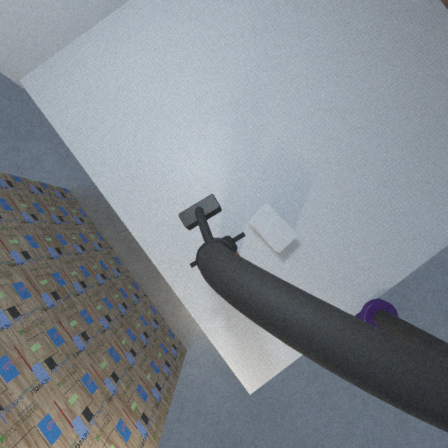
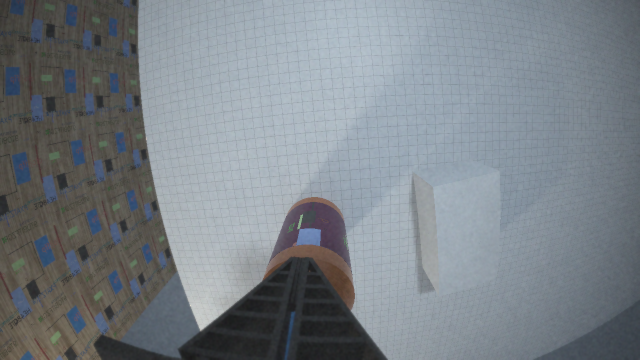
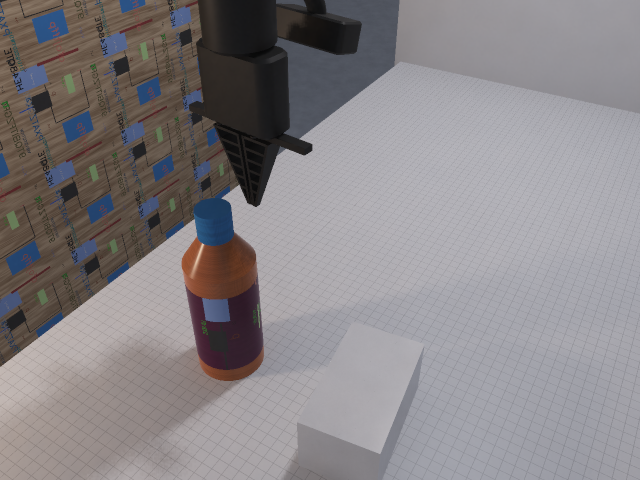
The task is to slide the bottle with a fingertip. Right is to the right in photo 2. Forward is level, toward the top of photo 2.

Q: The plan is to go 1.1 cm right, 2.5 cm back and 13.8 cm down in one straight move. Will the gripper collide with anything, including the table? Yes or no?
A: Yes
